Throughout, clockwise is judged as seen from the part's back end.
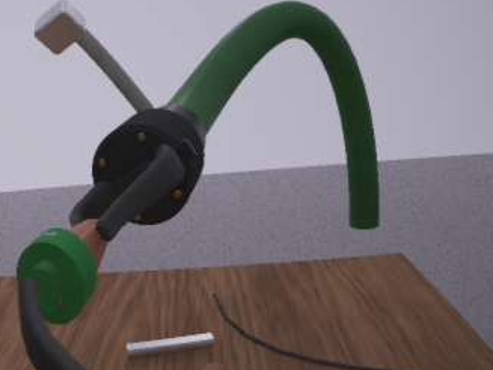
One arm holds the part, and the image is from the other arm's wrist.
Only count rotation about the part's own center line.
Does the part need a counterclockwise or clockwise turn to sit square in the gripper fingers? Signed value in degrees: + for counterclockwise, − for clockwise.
-27
